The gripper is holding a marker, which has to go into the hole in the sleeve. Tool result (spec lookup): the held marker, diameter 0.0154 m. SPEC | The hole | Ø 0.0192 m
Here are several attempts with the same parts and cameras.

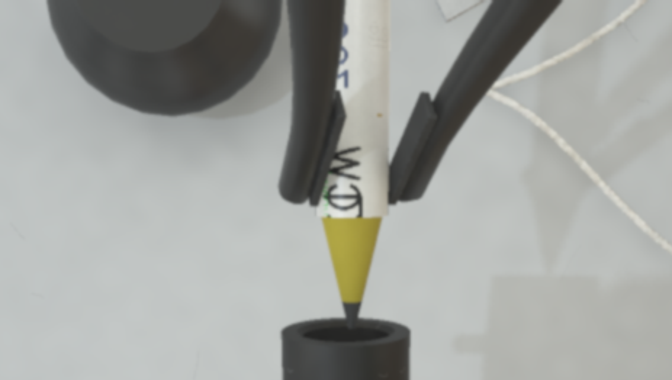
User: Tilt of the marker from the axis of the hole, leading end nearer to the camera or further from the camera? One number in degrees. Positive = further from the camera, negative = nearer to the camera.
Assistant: 0

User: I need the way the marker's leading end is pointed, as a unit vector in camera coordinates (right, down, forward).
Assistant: [0.00, 0.97, 0.23]

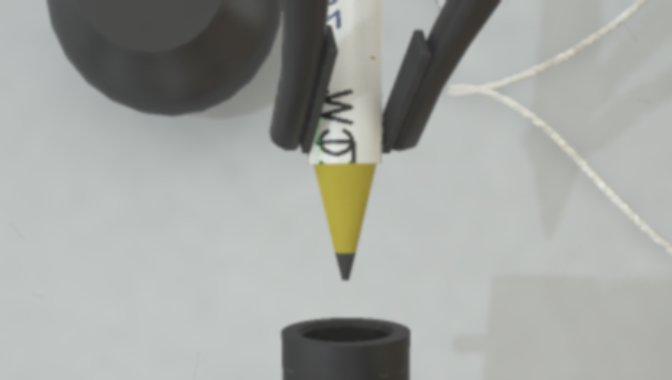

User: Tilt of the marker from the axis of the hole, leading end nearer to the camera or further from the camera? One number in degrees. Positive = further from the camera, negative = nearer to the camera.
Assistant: 0

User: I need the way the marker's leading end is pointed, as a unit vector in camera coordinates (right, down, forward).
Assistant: [0.01, 0.97, 0.23]

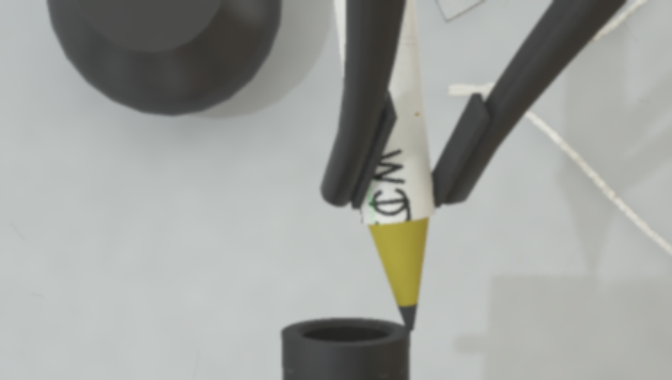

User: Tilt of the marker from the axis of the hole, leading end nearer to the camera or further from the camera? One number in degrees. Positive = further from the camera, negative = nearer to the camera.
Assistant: 2

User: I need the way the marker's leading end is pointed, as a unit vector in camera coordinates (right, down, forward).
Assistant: [0.13, 0.96, 0.26]

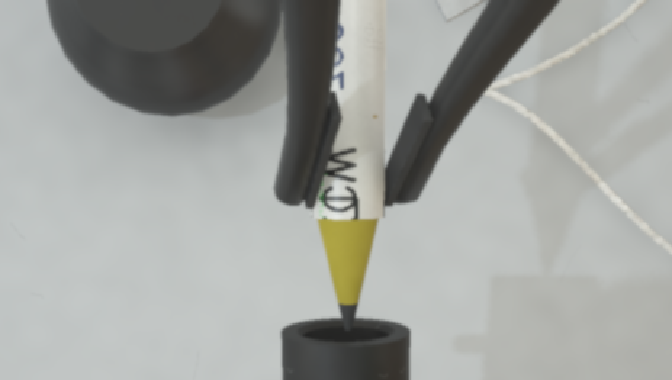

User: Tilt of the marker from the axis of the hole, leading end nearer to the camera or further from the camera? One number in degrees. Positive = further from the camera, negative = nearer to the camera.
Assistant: 0

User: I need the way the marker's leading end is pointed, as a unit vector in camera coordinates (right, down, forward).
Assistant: [0.00, 0.97, 0.23]

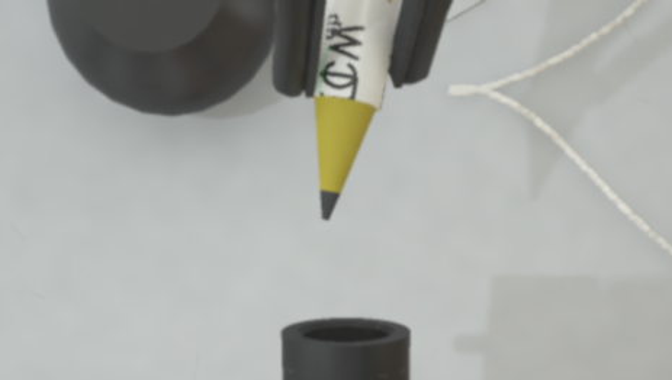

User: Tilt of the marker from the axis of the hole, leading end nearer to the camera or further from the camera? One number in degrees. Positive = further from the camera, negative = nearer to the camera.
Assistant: -3

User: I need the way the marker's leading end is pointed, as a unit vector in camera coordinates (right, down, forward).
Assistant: [-0.17, 0.97, 0.17]

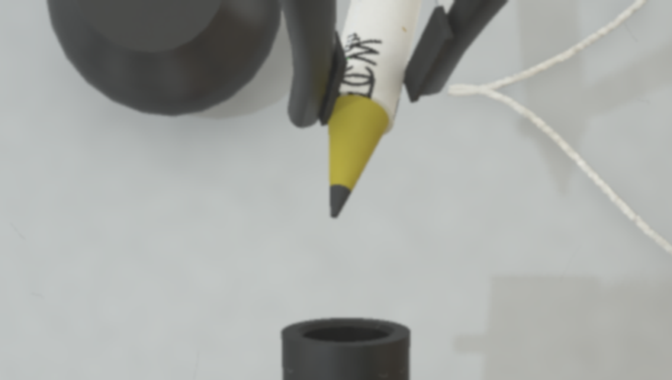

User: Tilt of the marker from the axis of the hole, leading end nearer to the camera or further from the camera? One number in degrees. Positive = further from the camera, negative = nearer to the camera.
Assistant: -33

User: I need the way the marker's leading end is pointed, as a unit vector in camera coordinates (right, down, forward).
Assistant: [-0.21, 0.92, -0.32]

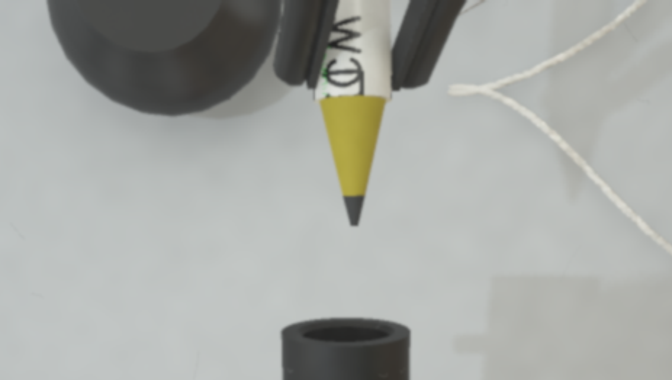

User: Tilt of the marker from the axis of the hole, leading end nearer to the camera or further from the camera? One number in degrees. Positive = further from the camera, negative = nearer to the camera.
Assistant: -3

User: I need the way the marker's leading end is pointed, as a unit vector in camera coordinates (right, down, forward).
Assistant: [0.02, 0.99, 0.17]
